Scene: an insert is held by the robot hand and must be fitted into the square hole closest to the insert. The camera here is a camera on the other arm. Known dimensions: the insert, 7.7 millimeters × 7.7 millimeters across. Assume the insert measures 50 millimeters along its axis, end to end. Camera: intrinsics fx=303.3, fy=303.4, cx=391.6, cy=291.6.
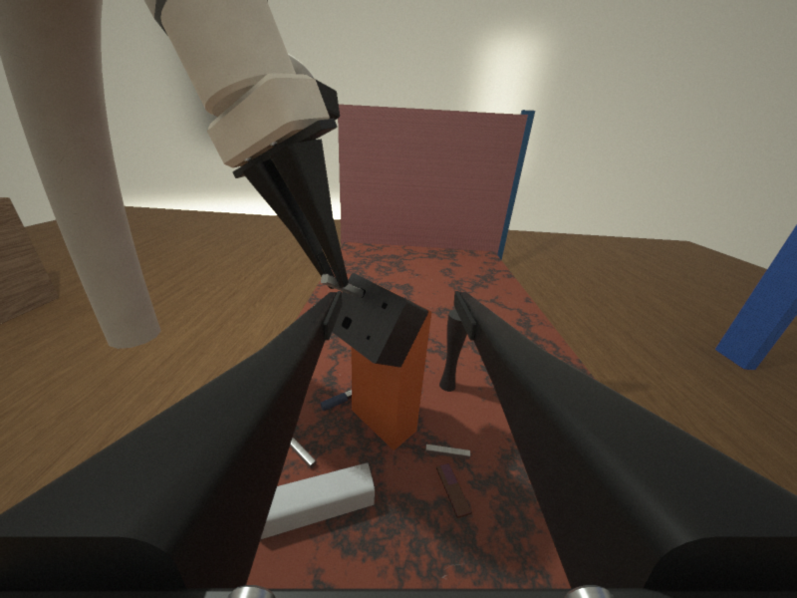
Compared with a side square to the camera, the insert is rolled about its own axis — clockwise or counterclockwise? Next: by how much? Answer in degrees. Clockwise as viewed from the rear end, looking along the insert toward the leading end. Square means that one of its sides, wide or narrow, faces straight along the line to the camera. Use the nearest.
Hard to tell from this view: somewhere between 3 degrees clockwise and 38 degrees counterclockwise. I'd look again from closer, or from another side.
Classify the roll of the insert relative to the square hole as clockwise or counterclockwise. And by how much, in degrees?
Can't tell exactly from this view: somewhere between 15 degrees counterclockwise and 56 degrees counterclockwise. I'd look again from closer, or from another side.
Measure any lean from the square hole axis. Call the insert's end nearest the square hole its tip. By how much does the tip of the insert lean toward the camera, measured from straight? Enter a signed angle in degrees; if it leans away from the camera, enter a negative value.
-3°
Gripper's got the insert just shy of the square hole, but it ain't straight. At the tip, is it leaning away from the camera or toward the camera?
Away
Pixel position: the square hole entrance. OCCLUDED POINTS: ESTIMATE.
[361, 293]
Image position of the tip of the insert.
[360, 293]
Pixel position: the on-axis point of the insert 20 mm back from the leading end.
[347, 288]
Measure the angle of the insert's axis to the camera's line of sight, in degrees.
41
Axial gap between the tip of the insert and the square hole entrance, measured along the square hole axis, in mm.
2 mm
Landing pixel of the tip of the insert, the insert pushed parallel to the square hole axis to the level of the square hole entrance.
[361, 294]
